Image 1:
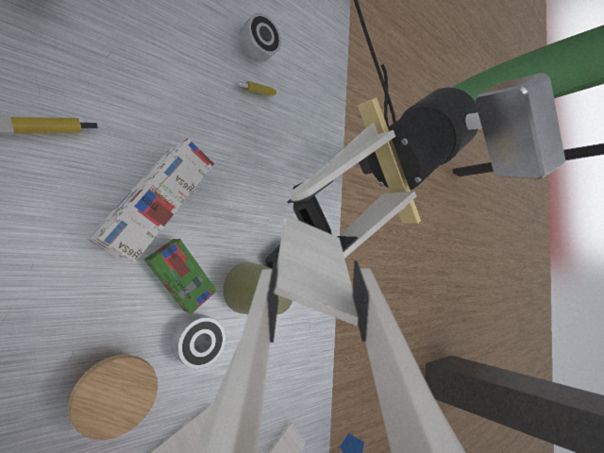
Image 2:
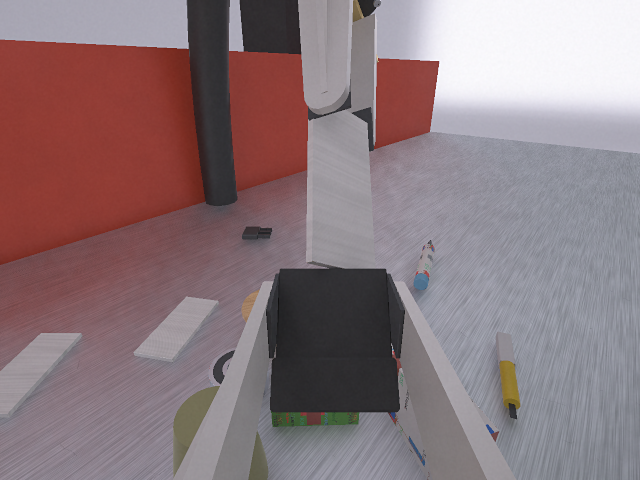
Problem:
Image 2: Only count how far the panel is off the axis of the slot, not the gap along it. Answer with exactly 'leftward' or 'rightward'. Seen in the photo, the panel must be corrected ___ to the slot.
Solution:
leftward

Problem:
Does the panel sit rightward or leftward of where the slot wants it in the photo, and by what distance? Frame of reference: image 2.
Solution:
Rightward, 4.8 mm

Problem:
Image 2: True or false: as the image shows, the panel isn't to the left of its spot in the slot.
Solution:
True
